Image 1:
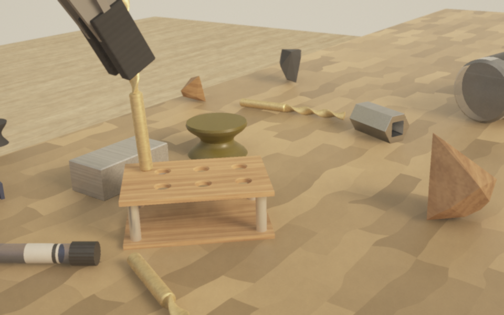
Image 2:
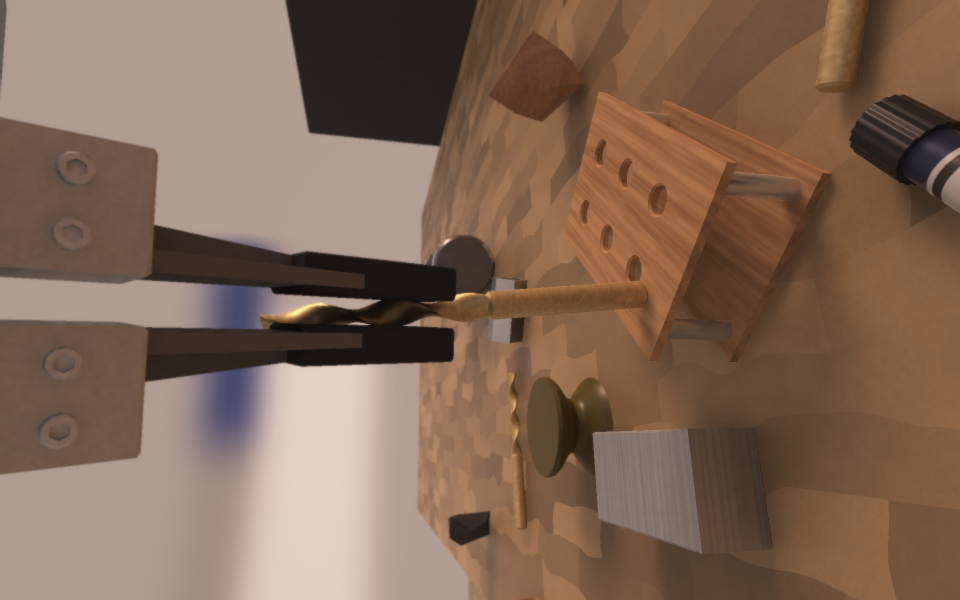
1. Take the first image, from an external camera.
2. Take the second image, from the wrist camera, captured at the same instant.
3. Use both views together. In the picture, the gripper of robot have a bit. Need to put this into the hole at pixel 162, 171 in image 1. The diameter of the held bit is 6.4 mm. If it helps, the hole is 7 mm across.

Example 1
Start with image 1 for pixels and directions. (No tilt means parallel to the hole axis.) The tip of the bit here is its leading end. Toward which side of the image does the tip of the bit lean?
Right
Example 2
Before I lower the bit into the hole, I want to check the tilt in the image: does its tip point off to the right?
Yes
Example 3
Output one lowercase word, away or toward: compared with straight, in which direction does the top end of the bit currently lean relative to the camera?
away
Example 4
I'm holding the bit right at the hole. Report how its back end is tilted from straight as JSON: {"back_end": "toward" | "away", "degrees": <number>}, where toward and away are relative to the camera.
{"back_end": "away", "degrees": 5}
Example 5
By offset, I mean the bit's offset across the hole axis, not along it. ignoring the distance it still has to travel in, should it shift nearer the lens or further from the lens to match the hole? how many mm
nearer the lens, 2.5 mm
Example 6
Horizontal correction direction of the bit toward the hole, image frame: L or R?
R
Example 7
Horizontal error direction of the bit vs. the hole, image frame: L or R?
L
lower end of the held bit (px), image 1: (146, 169)
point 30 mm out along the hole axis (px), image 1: (158, 112)
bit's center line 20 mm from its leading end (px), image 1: (141, 130)
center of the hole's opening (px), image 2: (633, 271)
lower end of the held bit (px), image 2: (642, 294)
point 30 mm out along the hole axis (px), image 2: (518, 264)
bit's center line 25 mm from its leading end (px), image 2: (543, 301)
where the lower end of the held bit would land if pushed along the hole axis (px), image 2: (643, 294)
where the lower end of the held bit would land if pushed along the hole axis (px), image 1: (146, 170)
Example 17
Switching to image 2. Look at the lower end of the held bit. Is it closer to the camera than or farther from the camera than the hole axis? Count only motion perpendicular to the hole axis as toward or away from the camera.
closer
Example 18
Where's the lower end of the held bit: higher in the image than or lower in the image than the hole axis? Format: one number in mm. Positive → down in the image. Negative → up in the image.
5.6
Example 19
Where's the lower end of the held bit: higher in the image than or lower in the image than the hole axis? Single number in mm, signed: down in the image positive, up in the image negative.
5.6
